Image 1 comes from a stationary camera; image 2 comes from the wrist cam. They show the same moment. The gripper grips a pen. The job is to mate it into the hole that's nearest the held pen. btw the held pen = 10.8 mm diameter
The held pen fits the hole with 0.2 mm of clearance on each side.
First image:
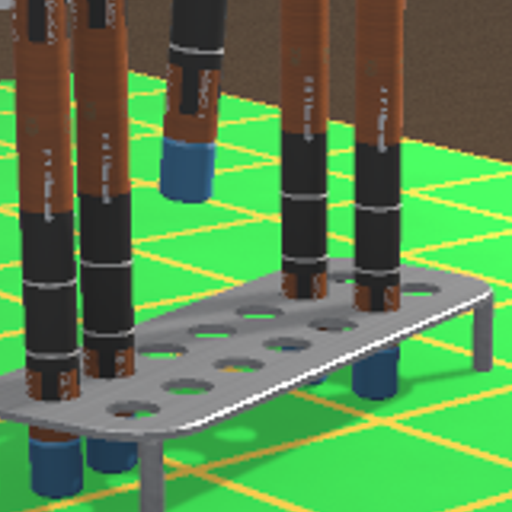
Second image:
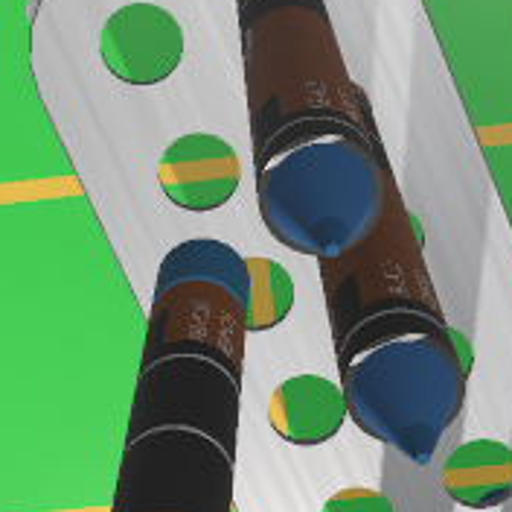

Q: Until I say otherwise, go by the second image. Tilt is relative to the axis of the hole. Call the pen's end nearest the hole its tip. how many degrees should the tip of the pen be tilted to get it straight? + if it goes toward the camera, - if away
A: -4°

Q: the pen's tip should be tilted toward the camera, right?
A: no

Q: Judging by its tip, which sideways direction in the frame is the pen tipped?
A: Right
